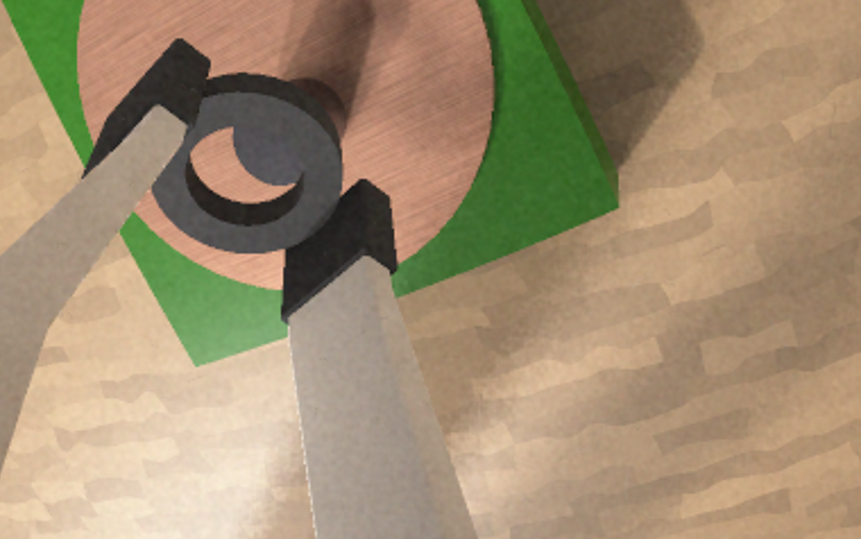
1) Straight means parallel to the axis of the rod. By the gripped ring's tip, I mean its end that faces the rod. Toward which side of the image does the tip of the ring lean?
Left
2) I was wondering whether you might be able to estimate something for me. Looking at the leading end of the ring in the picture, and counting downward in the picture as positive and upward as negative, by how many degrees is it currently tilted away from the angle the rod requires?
-16°
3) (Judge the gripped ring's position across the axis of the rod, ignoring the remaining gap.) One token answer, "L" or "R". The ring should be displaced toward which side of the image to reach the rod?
L
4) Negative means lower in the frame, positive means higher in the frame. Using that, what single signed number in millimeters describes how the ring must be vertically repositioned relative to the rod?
-7 mm
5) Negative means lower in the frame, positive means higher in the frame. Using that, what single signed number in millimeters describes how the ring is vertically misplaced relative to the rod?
+7 mm
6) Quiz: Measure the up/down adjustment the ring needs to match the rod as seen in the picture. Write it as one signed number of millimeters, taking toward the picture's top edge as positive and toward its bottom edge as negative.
-7 mm
